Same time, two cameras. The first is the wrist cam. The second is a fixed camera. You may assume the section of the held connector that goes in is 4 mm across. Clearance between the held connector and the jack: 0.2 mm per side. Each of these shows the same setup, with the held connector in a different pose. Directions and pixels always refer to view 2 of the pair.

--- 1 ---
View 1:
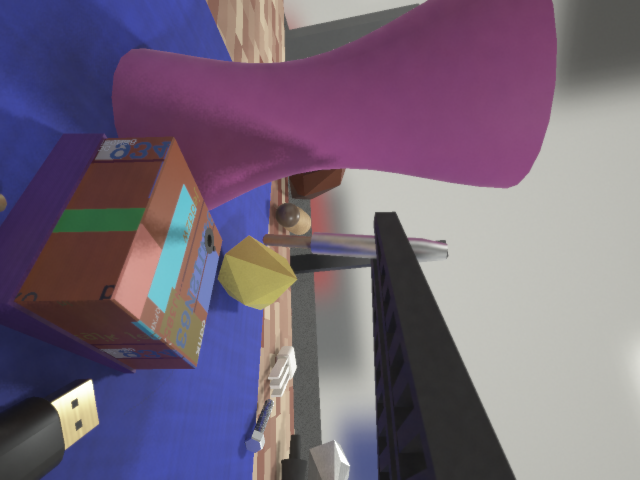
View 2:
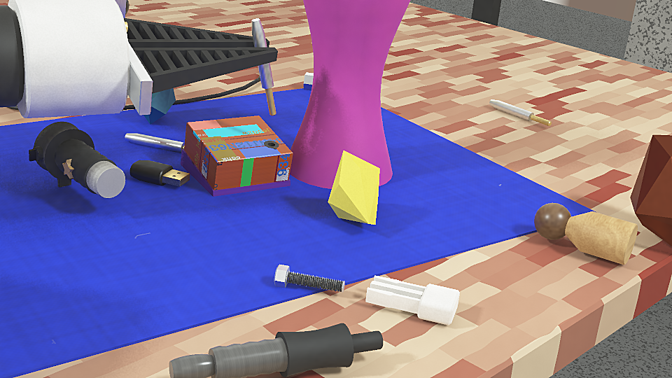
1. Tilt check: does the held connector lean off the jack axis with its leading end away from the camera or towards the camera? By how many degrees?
3.0° towards
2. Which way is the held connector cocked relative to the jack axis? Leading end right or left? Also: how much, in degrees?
17.3° right
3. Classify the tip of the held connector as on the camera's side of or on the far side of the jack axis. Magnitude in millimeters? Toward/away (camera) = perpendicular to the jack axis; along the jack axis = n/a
1 mm to the far side
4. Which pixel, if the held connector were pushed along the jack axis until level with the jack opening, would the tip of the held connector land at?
[268, 143]
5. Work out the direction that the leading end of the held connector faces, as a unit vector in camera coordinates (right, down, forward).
[0.14, 0.88, 0.46]

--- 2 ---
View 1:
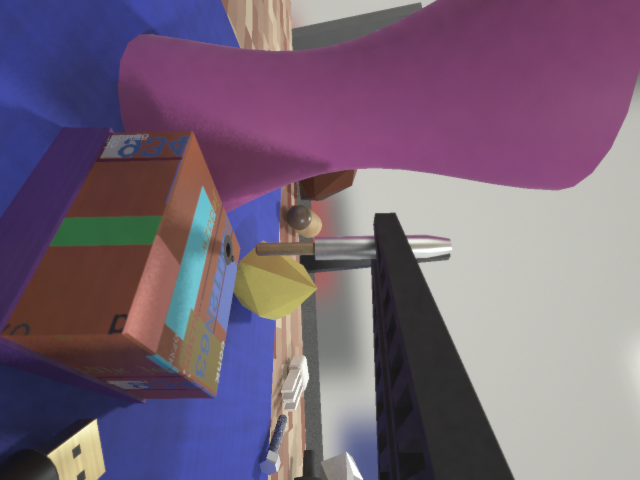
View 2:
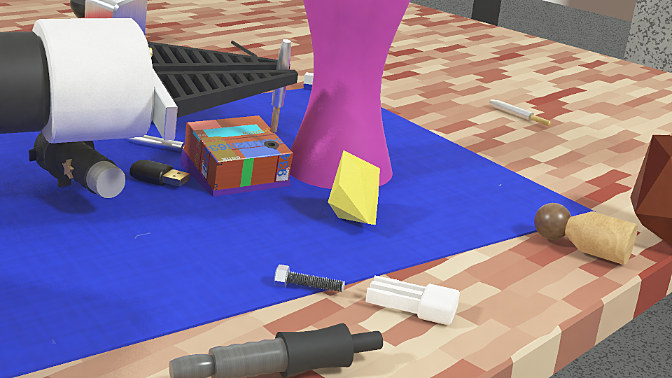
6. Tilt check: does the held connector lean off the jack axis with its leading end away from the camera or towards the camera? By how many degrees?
0.0°
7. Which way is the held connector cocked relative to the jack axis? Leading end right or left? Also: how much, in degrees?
0.0°
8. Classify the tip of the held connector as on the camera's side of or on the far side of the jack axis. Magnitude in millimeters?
0 mm
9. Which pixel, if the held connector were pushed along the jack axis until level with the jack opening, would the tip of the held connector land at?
[271, 144]
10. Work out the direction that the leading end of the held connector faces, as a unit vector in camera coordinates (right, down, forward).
[-0.16, 0.85, 0.51]
